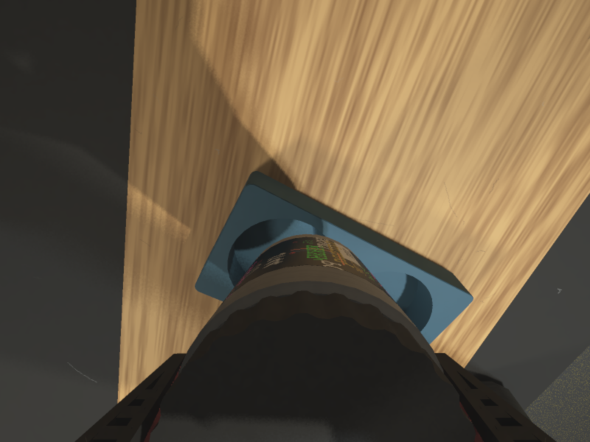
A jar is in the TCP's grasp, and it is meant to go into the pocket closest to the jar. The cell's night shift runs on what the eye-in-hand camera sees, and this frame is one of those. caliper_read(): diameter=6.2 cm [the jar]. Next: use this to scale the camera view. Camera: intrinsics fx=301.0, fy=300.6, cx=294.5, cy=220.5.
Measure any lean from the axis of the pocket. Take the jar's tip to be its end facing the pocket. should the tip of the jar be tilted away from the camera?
no

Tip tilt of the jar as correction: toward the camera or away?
As correction, the tip should be tilted 20° toward the camera.

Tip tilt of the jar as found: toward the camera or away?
As found, the tip is tilted 20° away from the camera.

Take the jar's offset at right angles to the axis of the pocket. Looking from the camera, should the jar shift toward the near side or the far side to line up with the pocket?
Far side

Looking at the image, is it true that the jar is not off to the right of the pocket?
No

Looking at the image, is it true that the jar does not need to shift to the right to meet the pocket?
Yes

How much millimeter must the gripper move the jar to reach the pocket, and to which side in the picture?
13.1 mm to the left

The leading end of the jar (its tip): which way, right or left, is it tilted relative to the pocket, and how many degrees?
Right, 3°

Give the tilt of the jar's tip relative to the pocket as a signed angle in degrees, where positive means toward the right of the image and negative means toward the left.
+3°
